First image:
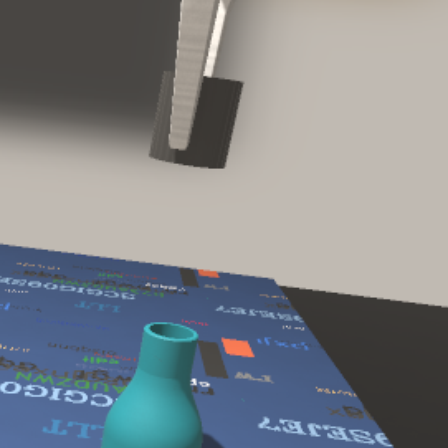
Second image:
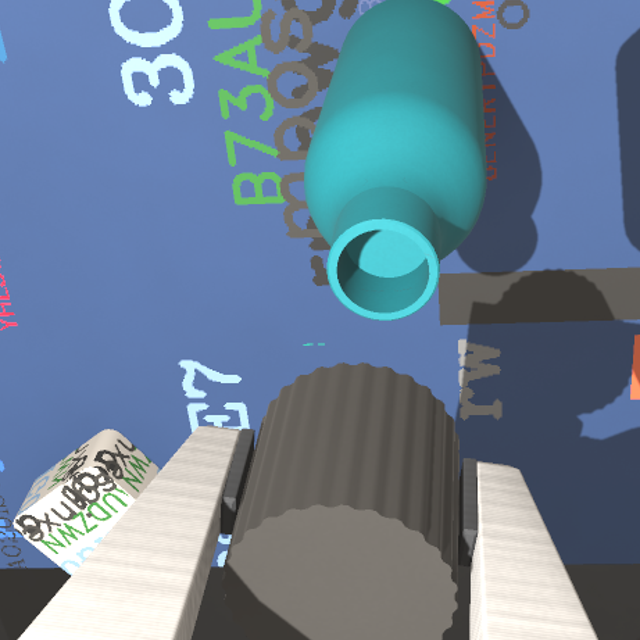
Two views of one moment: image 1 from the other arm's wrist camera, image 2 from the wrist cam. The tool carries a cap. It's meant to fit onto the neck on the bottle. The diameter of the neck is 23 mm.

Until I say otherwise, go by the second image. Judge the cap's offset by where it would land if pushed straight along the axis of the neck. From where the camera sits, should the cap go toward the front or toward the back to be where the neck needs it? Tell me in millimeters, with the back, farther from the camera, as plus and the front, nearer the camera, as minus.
+6 mm
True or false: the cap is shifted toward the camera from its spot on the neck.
True
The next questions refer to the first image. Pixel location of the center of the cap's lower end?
(186, 161)
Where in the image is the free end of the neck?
(171, 331)
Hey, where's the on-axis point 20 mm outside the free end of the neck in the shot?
(179, 285)
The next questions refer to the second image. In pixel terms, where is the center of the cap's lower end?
(359, 446)
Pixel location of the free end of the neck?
(382, 272)
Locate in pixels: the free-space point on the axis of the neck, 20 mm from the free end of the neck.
(376, 320)
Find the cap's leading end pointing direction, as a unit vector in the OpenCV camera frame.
[0.07, -0.57, 0.82]
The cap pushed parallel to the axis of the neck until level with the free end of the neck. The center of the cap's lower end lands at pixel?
(385, 246)
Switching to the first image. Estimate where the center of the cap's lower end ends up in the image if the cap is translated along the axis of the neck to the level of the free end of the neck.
(157, 328)
